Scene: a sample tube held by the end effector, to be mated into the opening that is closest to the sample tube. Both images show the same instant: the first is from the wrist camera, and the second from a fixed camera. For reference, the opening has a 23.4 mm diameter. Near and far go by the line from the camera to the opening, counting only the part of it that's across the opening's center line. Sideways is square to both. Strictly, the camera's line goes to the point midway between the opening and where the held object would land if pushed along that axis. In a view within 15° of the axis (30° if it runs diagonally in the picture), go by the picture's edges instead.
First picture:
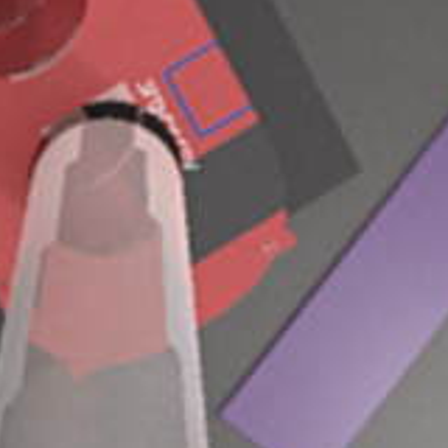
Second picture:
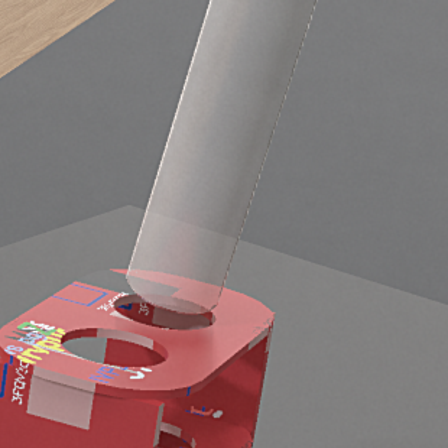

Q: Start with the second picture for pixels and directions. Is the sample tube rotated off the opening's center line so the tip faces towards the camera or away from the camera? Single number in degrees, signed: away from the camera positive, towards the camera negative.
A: 9

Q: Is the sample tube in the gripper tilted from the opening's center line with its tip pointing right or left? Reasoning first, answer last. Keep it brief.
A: Tip at [171, 291]
50 mm back along its center line: [234, 93]
If it were straight, that would be at [205, 75]
The difference has a component of 31.1 px right
At about 4.62 px/mm, that's 31.1 / 4.62 = 6.7 mm
Its tail end leans asin(6.7 / 50) = 8° that way, so its tip points left
=> Left

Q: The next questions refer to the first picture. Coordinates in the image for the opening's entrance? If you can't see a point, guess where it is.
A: [106, 178]

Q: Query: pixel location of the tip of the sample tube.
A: [106, 191]

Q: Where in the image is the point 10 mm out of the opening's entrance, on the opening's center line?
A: [120, 200]

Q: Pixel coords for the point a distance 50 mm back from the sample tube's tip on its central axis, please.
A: [100, 331]

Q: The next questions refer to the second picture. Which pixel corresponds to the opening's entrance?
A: [164, 311]

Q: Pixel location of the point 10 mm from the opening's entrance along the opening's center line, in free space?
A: [171, 269]

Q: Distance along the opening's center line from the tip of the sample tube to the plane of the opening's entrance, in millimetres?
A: 5.1 mm

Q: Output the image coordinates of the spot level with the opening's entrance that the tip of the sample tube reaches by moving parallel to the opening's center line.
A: [168, 313]

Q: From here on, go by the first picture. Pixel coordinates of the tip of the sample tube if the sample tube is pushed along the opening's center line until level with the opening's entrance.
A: [100, 180]

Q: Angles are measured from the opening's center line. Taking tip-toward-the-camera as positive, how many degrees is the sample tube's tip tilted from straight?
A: -6 degrees

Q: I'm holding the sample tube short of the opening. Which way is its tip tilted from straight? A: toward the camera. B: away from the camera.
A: B
